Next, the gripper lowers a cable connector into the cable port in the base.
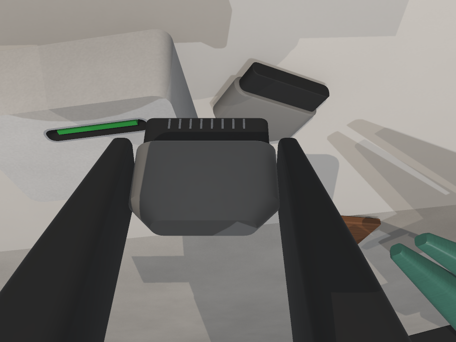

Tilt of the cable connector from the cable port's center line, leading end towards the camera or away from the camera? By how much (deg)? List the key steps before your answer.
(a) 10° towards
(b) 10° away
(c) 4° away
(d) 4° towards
Leading end at (207, 125)
30 mm back along its center line: (203, 221)
If it were straight, that would be at (210, 233)
The difference has a component of 9.9 px towards the camera
At about 1.98 px/mm, that's 9.9 / 1.98 = 5.0 mm
Its rear end leans asin(5.0 / 30) = 10° that way, so its leading end points away from the camera
=> b
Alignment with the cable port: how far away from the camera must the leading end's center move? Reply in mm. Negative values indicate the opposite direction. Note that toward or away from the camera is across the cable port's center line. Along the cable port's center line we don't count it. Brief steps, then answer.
Leading end at (207, 125), cable port at (97, 130)
Gap along the axis ≈ 14.8 mm
Pushed straight in, it lands at (205, 80)
Its miss has a component of 55.6 px towards the camera
Scale that way ≈ 2.16 px/mm
Offset = 55.6 / 2.16 = 25.7 mm
=> +25.7
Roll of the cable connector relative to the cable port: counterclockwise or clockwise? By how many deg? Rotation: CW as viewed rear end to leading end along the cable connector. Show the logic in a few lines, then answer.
Across its leading end, its midline runs from (146, 125) to (267, 125)
Matched to the cable port, that would run from (148, 131) to (267, 118)
So it's rolled about 9° clockwise
=> 9° clockwise
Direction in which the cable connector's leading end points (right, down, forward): [0.00, -0.75, 0.66]
